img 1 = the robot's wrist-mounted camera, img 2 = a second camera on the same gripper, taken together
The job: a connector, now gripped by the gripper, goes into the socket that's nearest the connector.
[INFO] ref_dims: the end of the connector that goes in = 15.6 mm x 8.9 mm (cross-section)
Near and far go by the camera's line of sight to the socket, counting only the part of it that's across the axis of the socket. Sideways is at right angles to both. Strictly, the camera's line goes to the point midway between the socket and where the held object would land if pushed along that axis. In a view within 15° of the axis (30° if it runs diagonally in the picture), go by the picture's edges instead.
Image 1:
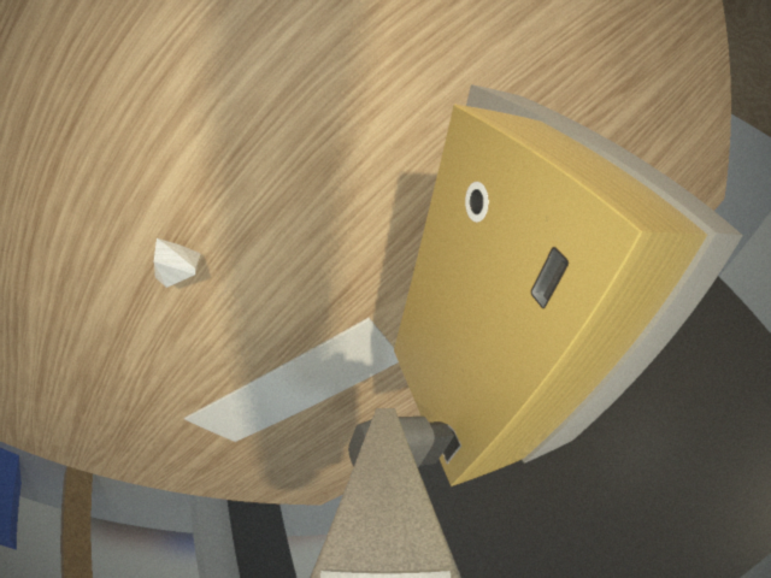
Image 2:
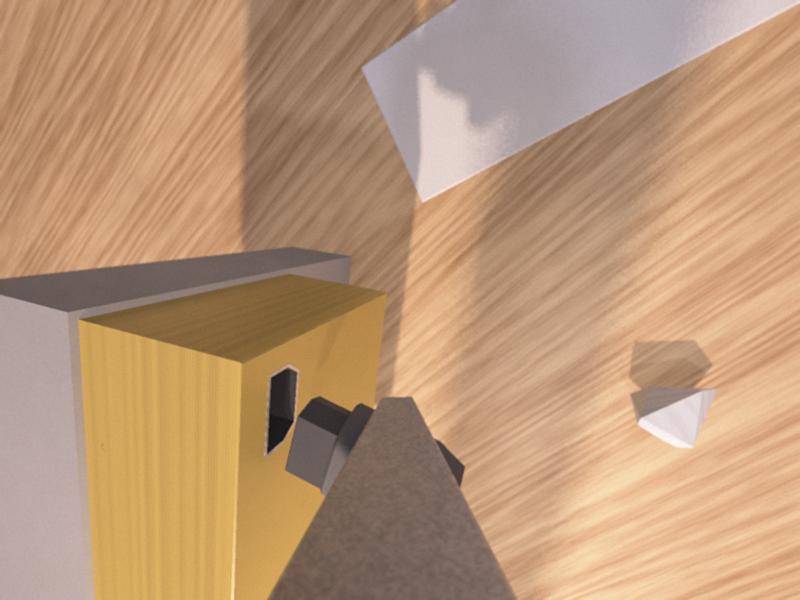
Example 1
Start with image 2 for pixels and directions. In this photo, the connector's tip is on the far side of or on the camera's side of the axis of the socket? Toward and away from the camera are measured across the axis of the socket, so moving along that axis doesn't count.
Far side
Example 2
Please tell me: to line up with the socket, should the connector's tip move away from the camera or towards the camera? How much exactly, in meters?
0.003 m towards
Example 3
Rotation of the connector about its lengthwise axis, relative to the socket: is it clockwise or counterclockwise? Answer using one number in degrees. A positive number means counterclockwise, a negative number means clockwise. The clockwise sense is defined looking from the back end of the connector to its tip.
13
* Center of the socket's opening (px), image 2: (282, 406)
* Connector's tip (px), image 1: (440, 440)
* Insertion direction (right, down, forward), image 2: [-0.94, -0.18, 0.28]
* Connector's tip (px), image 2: (302, 428)
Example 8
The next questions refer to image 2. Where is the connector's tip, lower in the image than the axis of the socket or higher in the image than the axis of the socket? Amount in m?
0.003 m lower
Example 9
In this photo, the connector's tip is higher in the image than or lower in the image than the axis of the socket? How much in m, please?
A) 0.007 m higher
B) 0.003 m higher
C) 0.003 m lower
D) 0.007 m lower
C
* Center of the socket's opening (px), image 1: (448, 443)
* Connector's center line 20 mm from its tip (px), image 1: (389, 444)
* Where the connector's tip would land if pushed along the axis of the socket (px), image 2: (283, 422)
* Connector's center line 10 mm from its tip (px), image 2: (347, 451)
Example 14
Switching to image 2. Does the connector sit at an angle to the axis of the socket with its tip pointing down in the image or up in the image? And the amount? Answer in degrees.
9° up
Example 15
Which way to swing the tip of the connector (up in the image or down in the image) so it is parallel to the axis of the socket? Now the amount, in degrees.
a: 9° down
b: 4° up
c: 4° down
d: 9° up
a
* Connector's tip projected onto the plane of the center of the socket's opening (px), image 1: (450, 437)
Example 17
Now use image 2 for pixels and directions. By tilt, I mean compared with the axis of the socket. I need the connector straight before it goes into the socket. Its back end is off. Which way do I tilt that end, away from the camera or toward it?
Toward the camera.
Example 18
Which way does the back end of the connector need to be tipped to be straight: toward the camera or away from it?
The back end needs to be tipped toward the camera.
